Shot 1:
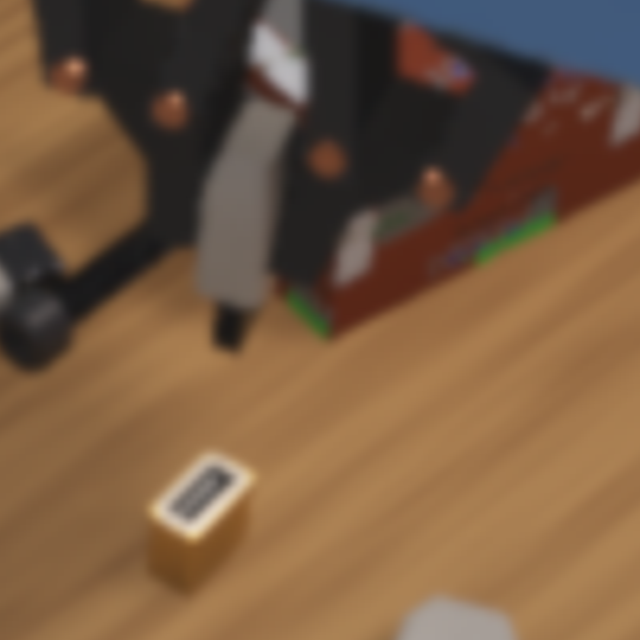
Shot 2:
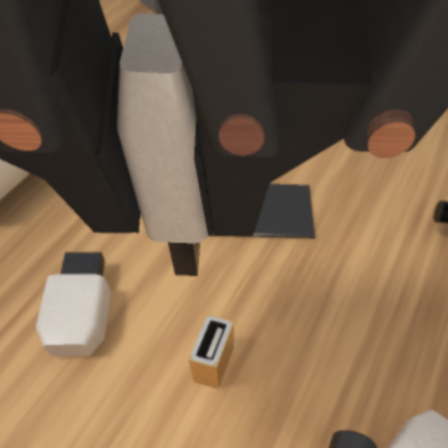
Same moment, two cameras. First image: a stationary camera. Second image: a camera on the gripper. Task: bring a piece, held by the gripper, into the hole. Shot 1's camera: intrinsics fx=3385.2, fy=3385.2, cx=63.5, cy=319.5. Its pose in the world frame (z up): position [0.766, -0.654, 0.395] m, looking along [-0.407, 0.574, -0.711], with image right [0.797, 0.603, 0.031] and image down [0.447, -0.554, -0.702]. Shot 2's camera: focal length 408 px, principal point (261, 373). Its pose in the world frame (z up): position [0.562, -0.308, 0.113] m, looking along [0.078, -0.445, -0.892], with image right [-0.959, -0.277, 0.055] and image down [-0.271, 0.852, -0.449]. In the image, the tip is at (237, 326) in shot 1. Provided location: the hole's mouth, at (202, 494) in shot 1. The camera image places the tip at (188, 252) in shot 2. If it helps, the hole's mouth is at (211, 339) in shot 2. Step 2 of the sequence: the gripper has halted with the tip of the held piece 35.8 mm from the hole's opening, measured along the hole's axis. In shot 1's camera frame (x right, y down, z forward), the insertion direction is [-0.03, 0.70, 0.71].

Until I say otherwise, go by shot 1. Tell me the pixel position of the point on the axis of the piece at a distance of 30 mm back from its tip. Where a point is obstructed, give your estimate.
(255, 168)
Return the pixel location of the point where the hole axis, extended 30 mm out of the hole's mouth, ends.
(215, 356)
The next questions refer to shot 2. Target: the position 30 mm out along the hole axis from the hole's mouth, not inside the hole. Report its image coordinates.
(204, 267)
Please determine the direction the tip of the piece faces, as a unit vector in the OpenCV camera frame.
[-0.05, 0.42, 0.91]
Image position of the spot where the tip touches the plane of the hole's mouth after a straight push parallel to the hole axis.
(202, 344)
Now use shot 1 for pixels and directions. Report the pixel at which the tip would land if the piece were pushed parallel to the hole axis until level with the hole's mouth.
(221, 492)
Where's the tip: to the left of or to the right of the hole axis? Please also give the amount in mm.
right, 2.9 mm
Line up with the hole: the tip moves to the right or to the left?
left
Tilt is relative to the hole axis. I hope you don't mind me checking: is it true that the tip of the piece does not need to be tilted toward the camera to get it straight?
Yes
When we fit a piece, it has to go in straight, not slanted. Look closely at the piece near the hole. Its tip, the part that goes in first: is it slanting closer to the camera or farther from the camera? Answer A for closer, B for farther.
A
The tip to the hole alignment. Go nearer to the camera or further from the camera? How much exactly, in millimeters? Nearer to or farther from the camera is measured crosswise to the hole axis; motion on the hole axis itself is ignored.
nearer, 0.7 mm
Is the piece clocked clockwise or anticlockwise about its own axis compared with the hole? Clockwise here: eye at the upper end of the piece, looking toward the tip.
anticlockwise
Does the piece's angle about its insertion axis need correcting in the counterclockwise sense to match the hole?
No.
